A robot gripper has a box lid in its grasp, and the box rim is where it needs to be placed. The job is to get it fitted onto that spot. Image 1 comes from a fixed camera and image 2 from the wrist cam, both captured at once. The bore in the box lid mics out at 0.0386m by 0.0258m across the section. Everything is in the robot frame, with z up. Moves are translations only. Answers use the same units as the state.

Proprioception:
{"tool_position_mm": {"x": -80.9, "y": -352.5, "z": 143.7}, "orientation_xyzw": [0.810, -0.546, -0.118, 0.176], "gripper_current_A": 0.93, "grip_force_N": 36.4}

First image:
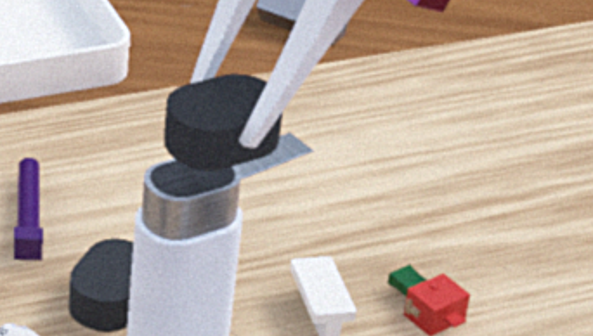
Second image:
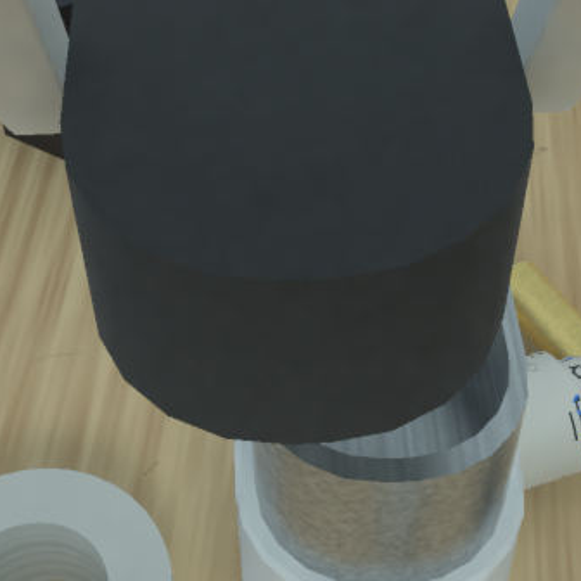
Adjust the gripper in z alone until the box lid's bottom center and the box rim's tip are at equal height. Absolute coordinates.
{"x": -80.9, "y": -352.5, "z": 124.0}
